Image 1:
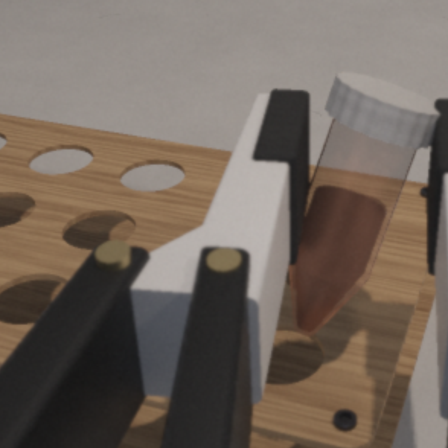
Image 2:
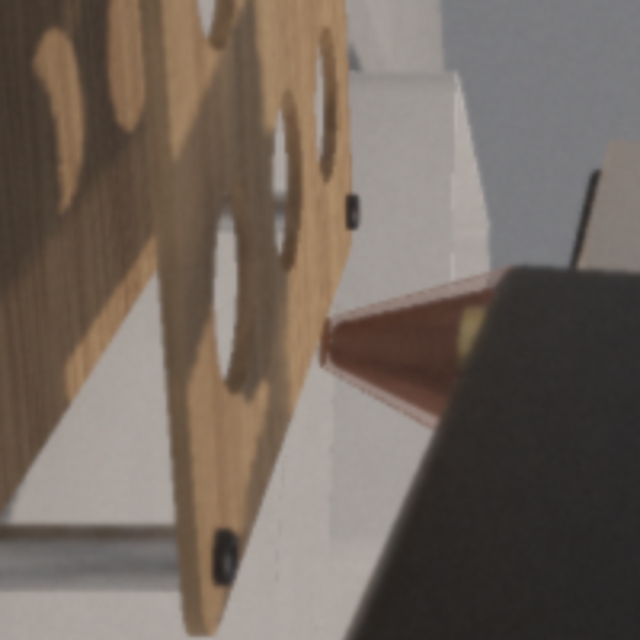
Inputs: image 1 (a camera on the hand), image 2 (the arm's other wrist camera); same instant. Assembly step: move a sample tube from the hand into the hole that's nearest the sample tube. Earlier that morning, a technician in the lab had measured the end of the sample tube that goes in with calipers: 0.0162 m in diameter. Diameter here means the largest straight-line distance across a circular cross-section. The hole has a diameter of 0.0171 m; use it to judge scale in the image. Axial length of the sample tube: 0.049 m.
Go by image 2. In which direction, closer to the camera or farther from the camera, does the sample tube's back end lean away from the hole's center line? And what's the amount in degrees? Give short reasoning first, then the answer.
If it were straight, the sample tube would be seen about 82° from end-on
It's seen about 102° from end-on
Its back end leans 102 - 82 = 20° farther from the camera, so its tip points closer to the camera
=> 20° farther
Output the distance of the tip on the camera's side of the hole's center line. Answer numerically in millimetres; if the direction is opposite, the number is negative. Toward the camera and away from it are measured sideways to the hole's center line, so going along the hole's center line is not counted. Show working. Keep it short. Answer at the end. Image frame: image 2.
Image 2: tip at (324, 342), hole at (236, 286)
Image 1: tip at (304, 330), hole at (280, 353)
Let g be the gap along the axis, d the offset away from image 2's camera, and s the offset downward in image 2
s ≈ 4.4 mm
In image 2 it looks 6.9 mm out along the axis: 0.98 g + 0.18 d = 6.9
In image 1 it looks 4.5 mm across the axis (right is positive): 0.65 d + 0.76 s = 4.5
Solving: g = 6.7 mm, d = 1.8 mm
=> -1.8
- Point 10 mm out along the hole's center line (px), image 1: (280, 311)
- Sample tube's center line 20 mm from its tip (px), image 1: (338, 235)
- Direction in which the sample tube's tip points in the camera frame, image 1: [-0.32, 0.93, 0.19]
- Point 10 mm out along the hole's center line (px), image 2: (364, 286)
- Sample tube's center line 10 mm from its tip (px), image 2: (445, 356)
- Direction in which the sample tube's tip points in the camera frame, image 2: [-0.92, -0.14, -0.36]
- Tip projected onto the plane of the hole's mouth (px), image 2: (239, 342)
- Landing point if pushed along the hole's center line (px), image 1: (303, 358)
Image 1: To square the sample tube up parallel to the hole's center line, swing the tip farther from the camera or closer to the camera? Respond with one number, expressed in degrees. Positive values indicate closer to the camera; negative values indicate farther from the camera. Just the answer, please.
-11
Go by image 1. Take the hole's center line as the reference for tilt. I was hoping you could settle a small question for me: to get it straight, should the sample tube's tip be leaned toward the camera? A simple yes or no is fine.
No
